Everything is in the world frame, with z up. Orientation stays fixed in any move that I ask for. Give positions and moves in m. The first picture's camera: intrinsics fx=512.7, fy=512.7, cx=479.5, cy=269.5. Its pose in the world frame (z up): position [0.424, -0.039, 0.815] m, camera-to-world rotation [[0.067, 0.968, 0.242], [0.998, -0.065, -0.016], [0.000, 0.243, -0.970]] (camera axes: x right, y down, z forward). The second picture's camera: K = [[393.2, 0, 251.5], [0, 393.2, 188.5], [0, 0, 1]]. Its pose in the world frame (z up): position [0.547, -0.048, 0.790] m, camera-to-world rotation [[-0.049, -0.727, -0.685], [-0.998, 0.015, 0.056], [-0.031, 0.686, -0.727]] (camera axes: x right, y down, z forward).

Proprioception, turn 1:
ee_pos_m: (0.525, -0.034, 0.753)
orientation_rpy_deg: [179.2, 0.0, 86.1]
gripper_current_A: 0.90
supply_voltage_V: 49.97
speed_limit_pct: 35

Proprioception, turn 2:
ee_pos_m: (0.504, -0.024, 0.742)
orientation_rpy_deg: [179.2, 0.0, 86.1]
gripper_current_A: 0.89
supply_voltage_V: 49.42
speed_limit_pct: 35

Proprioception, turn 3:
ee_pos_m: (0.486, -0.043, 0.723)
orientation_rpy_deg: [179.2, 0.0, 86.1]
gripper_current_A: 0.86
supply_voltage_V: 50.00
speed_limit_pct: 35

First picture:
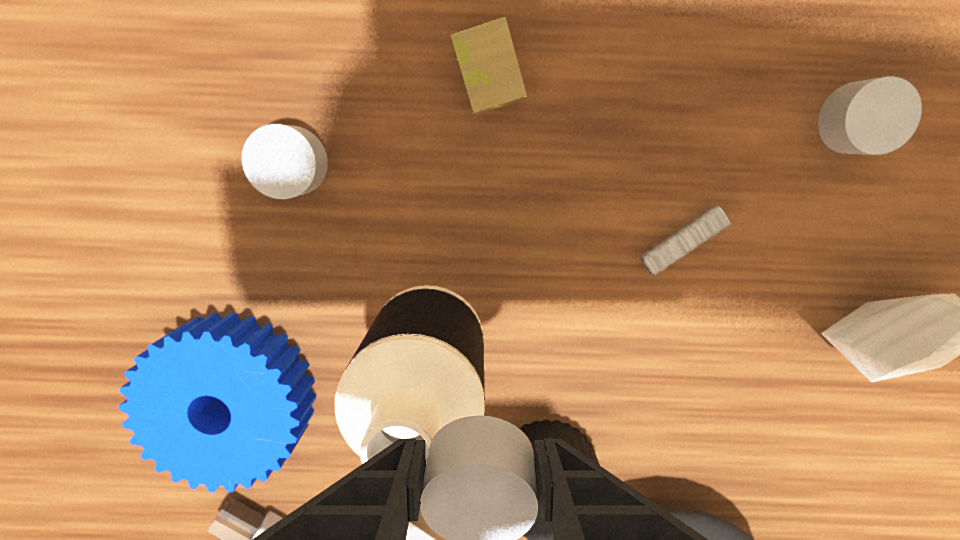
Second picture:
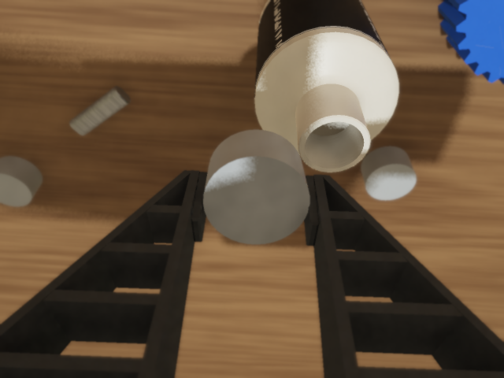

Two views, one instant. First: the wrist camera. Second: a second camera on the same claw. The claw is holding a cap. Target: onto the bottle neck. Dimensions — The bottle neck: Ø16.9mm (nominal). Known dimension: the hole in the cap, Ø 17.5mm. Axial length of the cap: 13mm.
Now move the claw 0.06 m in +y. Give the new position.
(0.486, 0.017, 0.723)

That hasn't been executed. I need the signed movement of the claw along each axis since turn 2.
(-0.018, -0.019, -0.019)

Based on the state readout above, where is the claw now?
(0.486, -0.043, 0.723)

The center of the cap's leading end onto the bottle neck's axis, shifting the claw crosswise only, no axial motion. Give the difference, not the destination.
(0.002, -0.019, 0.000)
